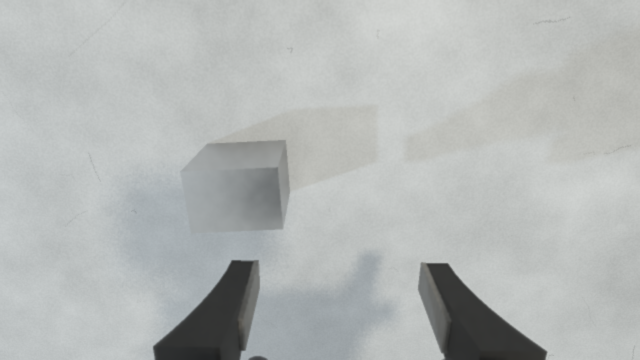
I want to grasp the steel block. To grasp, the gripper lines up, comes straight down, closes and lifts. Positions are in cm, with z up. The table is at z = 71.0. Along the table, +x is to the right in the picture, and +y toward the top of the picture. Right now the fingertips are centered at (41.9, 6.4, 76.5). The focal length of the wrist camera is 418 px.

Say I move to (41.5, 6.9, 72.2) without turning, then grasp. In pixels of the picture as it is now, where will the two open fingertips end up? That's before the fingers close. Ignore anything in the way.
(264, 199) and (385, 201)

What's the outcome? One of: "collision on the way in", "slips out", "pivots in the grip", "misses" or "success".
collision on the way in
